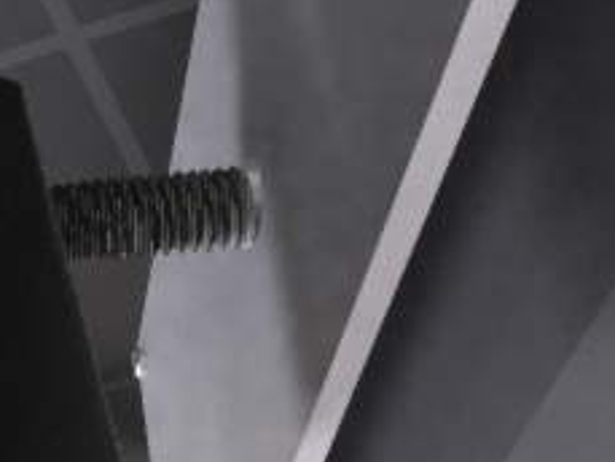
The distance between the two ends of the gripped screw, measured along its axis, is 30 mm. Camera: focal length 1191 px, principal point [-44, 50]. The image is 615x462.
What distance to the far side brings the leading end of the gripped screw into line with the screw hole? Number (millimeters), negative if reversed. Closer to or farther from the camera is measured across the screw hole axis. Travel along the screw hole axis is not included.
0
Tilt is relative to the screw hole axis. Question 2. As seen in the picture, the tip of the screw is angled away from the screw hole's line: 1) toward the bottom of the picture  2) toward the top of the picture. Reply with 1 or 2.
2
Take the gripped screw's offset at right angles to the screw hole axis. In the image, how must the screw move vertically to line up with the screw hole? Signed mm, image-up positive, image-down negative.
+1 mm
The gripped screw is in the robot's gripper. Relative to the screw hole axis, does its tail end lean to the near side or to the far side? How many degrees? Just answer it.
0 degrees
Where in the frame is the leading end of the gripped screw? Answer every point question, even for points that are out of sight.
[244, 206]
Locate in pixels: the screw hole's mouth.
[250, 195]
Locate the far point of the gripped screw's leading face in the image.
[235, 206]
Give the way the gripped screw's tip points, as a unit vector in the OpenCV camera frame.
[1.00, -0.08, 0.02]
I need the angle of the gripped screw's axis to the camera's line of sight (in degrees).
76
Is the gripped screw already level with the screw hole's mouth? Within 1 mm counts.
Yes
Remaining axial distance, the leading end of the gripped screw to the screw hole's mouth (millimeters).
0 mm
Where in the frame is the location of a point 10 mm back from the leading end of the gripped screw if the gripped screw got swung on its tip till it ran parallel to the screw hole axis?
[138, 206]
